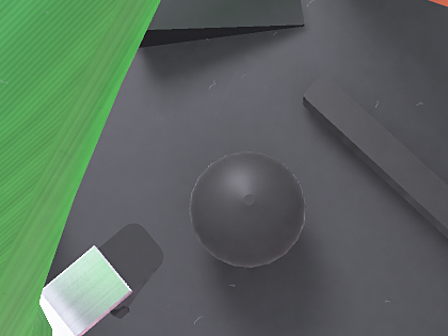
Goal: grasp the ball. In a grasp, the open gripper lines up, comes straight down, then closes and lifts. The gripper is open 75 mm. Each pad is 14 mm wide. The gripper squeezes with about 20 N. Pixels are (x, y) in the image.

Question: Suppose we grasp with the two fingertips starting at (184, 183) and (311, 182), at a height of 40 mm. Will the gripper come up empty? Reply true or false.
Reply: false
